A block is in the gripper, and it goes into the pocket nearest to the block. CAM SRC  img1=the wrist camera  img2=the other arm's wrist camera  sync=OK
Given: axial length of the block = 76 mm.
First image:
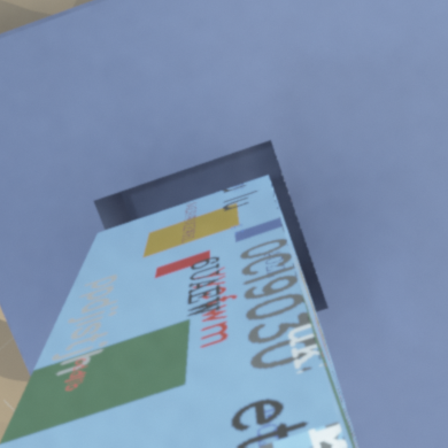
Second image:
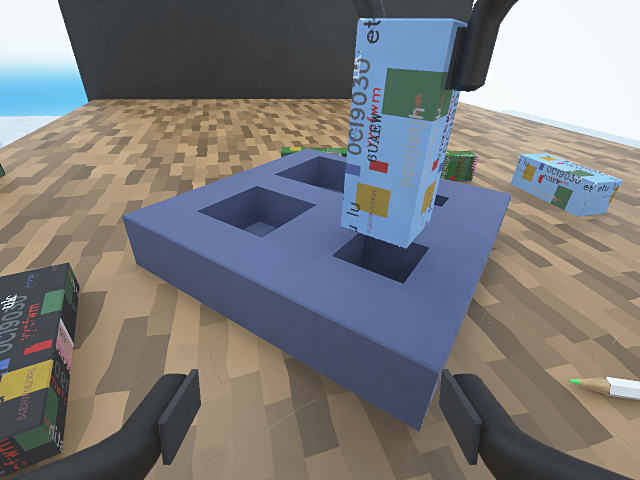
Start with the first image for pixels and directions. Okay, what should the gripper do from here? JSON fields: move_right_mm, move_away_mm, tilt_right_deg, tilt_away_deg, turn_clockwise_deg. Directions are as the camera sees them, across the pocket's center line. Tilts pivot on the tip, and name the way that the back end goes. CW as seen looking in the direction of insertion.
{"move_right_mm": 0.0, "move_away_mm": 0.0, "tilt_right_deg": 0, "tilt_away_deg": 0, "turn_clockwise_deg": 0}
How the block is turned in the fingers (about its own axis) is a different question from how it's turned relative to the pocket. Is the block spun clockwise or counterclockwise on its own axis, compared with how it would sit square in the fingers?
counterclockwise
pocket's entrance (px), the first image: (212, 255)
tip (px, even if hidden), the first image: (212, 283)
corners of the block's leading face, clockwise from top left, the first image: (102, 233), (266, 178), (319, 331), (161, 383)
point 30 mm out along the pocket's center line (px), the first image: (212, 320)
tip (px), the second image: (386, 224)
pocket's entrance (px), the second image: (382, 251)
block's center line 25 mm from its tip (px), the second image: (395, 170)
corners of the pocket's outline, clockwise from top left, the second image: (331, 255), (365, 226), (429, 247), (403, 283)
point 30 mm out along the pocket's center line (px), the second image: (391, 192)
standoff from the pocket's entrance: 14.6 mm
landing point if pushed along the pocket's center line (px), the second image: (382, 251)
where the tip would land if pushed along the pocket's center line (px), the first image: (212, 255)
